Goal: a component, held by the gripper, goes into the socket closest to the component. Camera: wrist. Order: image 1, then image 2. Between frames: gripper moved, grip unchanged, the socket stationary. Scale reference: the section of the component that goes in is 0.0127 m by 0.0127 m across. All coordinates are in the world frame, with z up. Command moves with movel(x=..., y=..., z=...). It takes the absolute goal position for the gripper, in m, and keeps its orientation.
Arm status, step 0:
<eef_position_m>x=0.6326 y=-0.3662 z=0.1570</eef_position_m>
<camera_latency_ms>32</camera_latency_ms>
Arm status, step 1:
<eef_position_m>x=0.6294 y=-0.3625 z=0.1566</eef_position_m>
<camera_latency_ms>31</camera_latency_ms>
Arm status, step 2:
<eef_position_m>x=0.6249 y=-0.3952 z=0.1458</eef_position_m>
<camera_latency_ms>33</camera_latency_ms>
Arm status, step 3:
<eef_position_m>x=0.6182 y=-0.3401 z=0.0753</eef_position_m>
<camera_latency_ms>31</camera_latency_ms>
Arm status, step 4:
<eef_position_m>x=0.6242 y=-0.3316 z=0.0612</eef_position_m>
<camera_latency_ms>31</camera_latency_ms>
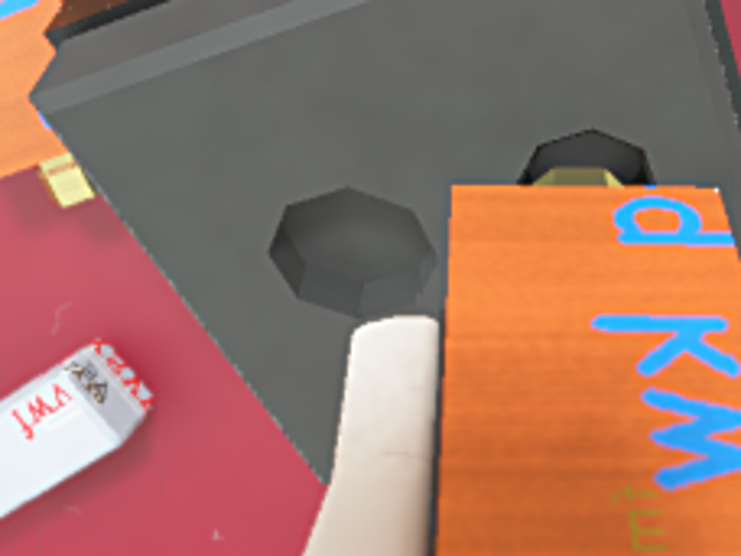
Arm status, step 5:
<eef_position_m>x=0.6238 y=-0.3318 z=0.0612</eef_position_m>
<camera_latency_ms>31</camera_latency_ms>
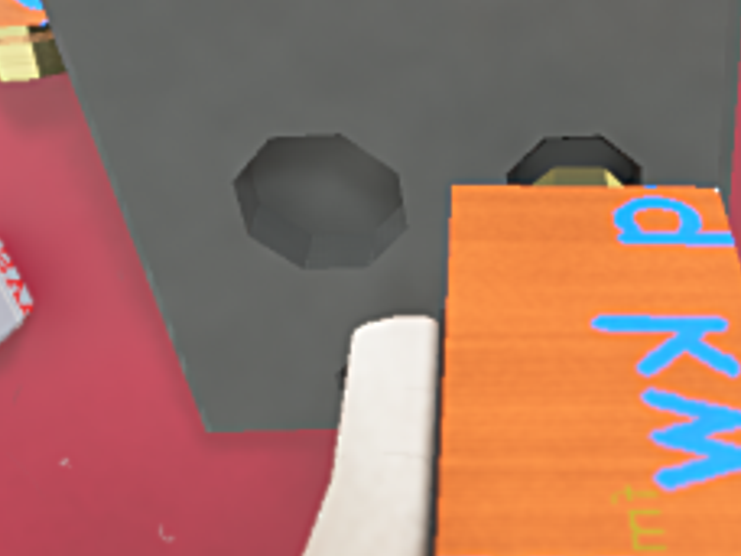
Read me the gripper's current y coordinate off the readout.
-0.3318 m
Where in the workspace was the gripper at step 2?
x=0.6249 y=-0.3952 z=0.1458
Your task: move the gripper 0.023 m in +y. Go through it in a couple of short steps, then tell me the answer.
Now at x=0.6238 y=-0.3318 z=0.0612
Move by x=0.0000 y=0.0230 z=0.0000
x: 0.6238 + 0.0000 = 0.6238
y: -0.3318 + 0.0230 = -0.3088
z: 0.0612 + 0.0000 = 0.0612
Final answer: movel(x=0.6238, y=-0.3088, z=0.0612)
